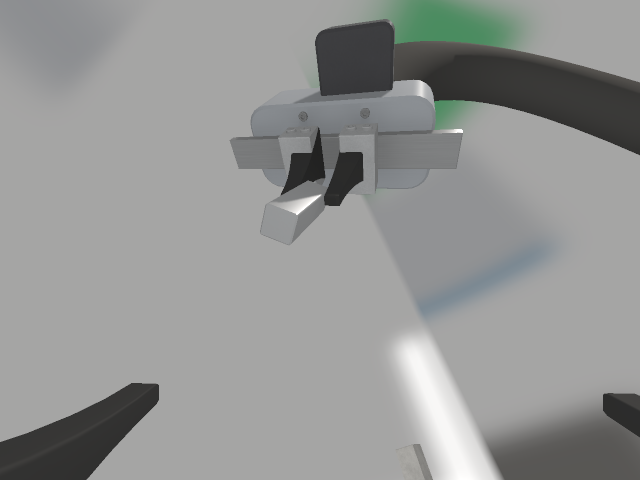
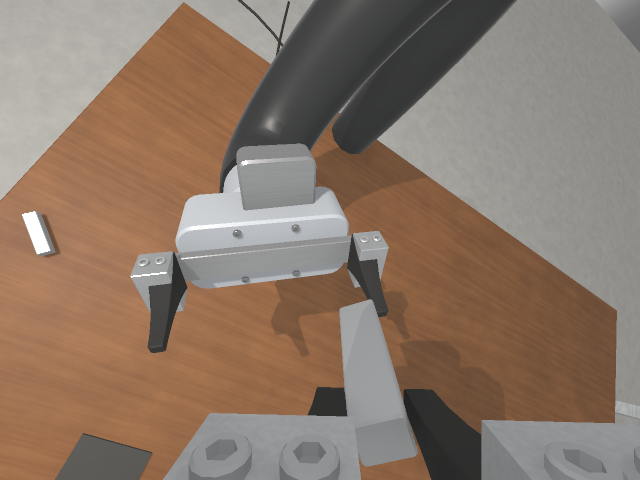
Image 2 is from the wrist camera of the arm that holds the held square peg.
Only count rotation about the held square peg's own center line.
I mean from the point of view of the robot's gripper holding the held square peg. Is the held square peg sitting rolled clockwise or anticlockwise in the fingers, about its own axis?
anticlockwise
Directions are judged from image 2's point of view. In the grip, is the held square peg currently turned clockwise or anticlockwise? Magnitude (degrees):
anticlockwise, 19 degrees
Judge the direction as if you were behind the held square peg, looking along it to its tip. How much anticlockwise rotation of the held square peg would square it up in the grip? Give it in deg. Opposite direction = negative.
-19
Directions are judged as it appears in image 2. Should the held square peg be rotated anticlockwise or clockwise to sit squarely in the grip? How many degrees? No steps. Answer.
clockwise, 19 degrees
